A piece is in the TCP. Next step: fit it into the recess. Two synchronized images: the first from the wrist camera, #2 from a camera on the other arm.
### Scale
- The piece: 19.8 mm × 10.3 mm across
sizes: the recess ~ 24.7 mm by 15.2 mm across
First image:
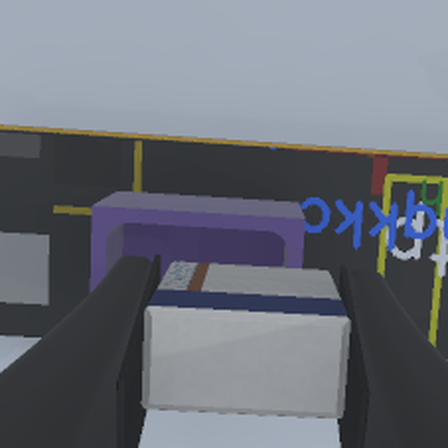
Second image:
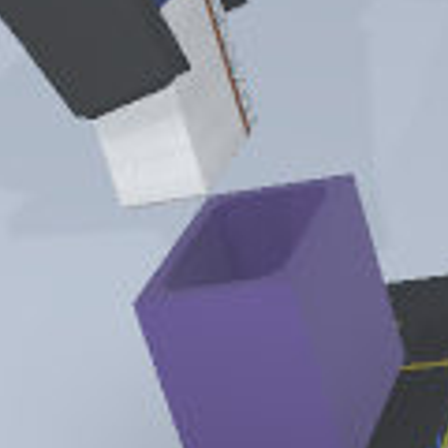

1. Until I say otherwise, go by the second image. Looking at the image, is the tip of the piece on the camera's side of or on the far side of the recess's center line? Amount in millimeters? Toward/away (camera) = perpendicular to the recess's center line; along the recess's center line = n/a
6.5 mm to the camera's side

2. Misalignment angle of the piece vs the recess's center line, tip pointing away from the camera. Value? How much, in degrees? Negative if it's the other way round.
0

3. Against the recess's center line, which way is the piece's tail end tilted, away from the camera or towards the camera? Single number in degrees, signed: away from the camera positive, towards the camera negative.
0

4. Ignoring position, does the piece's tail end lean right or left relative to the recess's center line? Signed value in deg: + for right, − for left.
0

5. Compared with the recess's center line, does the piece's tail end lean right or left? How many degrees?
0 degrees

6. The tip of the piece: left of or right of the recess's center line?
left

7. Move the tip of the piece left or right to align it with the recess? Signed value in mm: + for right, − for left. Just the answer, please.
3.5

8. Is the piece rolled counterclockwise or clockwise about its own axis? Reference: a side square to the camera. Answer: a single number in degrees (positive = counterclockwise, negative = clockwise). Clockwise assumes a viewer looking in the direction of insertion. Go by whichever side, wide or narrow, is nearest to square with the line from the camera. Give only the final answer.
-25
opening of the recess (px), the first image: x=196, y=282
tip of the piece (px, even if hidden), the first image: x=248, y=305
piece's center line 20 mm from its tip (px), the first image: x=246, y=340
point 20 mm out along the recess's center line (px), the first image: x=185, y=310
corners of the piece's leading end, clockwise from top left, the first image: x=176, y=265, x=324, y=274, x=319, y=344, x=173, y=336
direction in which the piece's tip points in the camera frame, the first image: [-0.05, -0.21, 0.98]
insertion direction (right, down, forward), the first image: [-0.05, -0.21, 0.98]
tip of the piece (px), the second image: x=193, y=169
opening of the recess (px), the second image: x=246, y=235
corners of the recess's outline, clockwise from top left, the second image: x=218, y=200, x=333, y=182, x=278, y=275, x=154, y=293
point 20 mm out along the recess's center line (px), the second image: x=197, y=78
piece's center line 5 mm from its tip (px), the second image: x=180, y=128
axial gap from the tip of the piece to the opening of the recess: 12.0 mm
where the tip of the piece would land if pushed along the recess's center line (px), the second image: x=224, y=264
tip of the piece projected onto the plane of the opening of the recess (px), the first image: x=249, y=289
